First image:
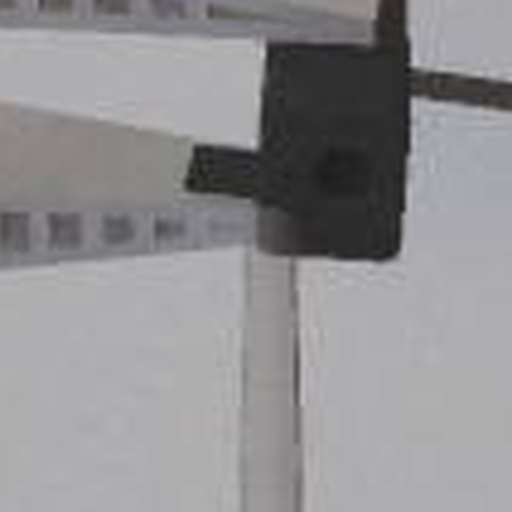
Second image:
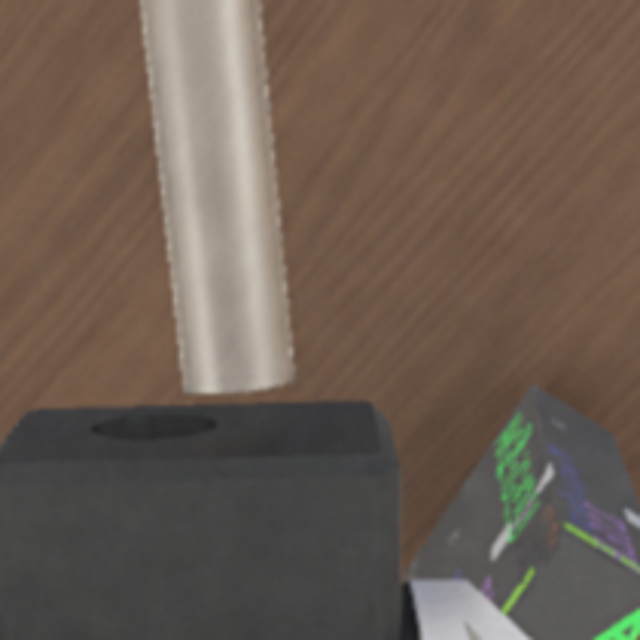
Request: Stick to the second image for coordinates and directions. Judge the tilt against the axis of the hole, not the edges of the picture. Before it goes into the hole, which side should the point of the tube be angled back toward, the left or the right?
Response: It should be angled back toward the left.
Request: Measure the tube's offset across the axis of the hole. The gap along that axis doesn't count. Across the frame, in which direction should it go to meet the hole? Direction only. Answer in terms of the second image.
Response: left
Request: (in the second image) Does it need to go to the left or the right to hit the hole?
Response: left
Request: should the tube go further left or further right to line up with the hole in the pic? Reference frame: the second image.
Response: further left
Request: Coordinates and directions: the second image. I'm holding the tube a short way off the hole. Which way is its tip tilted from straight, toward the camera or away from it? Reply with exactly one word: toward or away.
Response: toward
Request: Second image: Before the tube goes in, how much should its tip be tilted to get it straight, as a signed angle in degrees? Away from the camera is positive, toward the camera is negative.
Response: +3.3°
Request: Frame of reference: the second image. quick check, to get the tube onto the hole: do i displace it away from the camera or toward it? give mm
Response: away from the camera, 9.1 mm
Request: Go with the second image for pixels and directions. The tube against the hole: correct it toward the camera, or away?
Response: away
